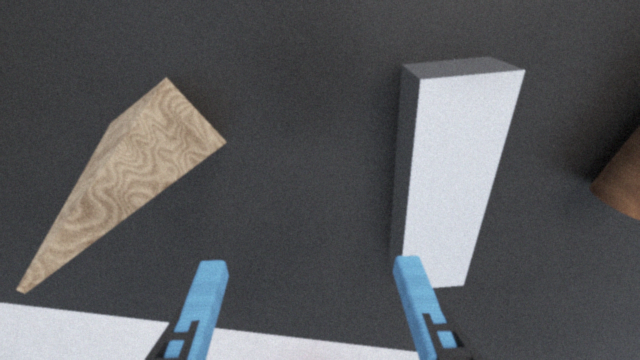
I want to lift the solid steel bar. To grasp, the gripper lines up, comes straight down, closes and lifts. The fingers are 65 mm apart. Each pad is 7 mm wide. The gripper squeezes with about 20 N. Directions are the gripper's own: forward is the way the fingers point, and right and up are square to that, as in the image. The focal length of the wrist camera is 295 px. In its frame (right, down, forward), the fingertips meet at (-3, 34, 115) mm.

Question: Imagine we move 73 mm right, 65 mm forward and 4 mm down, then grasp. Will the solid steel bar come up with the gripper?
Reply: Yes.

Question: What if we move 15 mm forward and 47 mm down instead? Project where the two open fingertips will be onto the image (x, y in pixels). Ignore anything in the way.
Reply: (249, 307) and (374, 303)

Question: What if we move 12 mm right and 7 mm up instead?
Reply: (255, 254) and (426, 250)

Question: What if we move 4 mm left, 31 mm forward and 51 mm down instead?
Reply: (248, 285) and (361, 281)

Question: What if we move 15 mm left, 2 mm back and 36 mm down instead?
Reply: (205, 327) and (351, 322)

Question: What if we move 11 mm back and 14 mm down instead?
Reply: (227, 315) and (395, 309)

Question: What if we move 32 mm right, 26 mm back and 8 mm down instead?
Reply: (309, 343) and (501, 336)

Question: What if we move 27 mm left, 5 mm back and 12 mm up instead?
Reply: (140, 259) and (327, 254)

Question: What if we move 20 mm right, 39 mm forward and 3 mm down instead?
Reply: (285, 210) and (412, 207)
